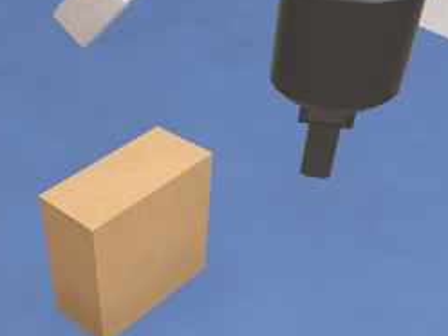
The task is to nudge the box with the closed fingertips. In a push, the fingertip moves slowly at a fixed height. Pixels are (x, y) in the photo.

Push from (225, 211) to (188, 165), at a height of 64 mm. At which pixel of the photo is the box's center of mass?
(130, 235)

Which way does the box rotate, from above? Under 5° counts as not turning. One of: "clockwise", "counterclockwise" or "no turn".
counterclockwise
